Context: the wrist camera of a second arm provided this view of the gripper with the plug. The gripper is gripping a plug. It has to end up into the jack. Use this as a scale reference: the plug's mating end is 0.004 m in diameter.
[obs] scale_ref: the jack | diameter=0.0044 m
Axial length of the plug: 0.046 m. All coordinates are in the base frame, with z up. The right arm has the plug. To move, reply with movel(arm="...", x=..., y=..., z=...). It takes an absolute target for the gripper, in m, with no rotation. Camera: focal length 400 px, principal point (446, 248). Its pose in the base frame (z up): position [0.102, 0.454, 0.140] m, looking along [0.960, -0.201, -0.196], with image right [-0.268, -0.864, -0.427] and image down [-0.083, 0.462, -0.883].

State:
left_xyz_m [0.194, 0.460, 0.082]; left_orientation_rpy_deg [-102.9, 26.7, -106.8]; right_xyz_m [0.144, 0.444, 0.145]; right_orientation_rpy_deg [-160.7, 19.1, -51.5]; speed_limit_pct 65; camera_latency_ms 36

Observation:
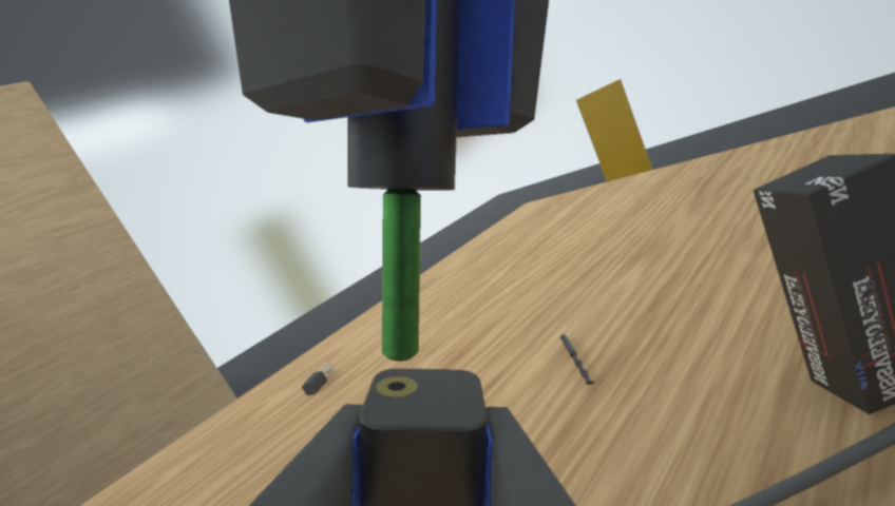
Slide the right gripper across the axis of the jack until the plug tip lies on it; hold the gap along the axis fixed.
movel(arm="right", x=0.190, y=0.437, z=0.145)
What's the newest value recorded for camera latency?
36 ms
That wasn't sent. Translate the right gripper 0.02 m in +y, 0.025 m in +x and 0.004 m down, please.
movel(arm="right", x=0.169, y=0.464, z=0.141)
